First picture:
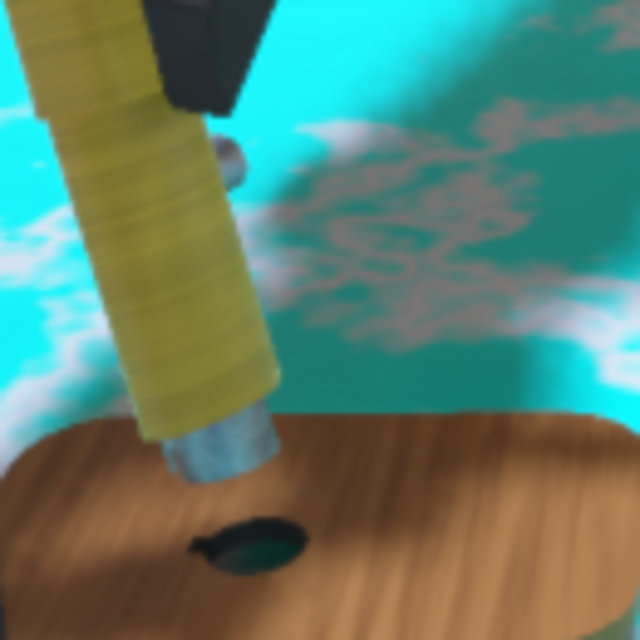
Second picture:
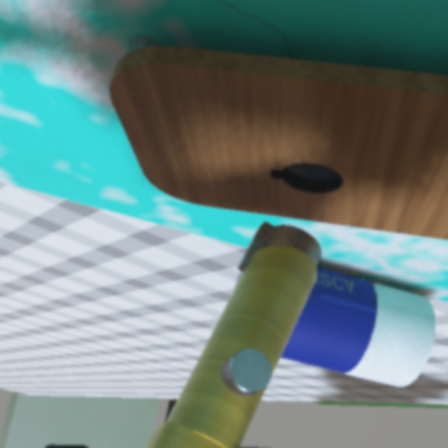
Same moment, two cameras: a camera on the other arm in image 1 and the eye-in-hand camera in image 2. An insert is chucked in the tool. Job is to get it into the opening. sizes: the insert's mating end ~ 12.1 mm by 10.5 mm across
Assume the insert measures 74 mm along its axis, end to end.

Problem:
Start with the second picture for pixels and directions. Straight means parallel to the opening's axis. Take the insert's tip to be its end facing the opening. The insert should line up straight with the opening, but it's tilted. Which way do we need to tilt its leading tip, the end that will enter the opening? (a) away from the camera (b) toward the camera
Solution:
b

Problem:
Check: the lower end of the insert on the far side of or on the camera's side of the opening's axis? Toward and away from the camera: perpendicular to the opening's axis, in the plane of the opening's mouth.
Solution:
far side

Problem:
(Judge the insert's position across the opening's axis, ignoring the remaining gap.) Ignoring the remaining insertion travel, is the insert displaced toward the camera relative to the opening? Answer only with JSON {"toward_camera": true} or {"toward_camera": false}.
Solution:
{"toward_camera": false}

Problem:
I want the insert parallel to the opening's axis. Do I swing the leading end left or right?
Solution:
left

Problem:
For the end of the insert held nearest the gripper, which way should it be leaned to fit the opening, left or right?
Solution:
right

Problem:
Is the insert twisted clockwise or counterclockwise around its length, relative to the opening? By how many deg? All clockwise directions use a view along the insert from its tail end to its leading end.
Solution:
21° clockwise

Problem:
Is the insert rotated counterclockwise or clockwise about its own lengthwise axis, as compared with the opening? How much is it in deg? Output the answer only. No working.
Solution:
21° clockwise

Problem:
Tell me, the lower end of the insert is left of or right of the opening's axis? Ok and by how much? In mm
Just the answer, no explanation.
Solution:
0.9 mm left
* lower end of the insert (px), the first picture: x=230, y=464
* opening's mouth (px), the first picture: x=256, y=545
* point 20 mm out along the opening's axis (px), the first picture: x=236, y=380
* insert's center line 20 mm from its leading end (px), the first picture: x=176, y=283
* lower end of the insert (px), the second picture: x=295, y=242
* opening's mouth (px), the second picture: x=311, y=178
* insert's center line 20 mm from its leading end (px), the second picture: x=249, y=337
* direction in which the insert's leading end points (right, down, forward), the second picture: [0.42, -0.83, 0.37]
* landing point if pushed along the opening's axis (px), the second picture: x=305, y=184
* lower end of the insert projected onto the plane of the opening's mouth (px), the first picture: x=242, y=557

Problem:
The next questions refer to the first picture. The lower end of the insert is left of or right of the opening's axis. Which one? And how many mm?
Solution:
1.6 mm left

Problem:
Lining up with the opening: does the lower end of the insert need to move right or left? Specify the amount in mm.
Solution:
1.6 mm right
